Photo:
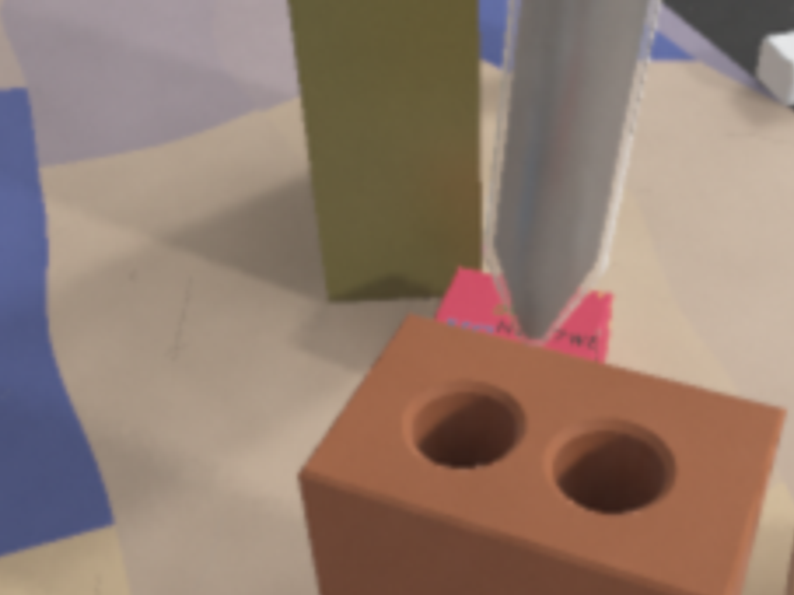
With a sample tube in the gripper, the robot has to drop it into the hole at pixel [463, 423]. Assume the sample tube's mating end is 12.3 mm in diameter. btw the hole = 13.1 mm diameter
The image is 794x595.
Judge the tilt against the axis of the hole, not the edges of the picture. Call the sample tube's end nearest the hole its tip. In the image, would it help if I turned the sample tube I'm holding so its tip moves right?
Yes

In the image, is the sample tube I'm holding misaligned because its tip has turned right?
No

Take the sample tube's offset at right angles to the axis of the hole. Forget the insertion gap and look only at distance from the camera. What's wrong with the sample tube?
Too close to the camera.

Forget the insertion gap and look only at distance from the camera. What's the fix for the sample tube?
Move it away from the camera.

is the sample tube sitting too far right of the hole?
yes
